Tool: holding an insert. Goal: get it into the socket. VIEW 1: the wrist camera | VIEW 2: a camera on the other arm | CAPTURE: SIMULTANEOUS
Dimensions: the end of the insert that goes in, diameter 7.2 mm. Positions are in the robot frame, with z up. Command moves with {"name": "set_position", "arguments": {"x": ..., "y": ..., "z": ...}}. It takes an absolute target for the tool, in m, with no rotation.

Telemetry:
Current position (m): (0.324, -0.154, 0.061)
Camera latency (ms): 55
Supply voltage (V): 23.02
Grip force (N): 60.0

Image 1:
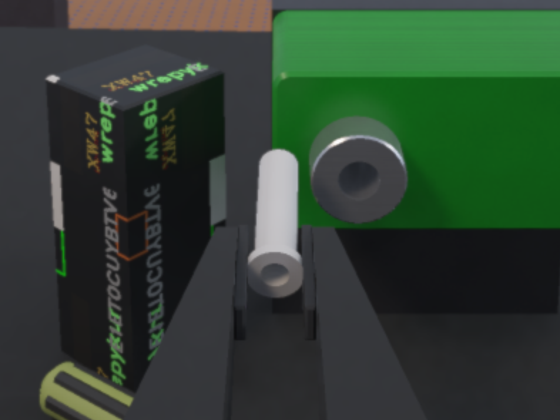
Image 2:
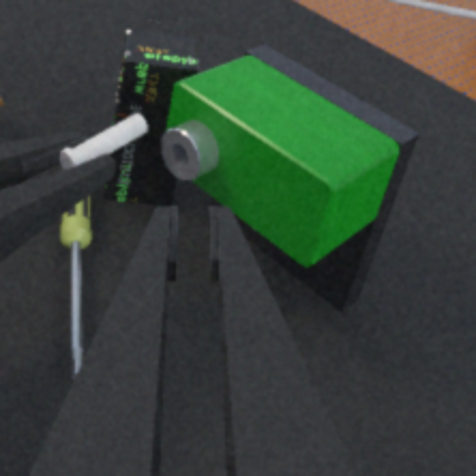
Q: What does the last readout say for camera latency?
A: 55 ms
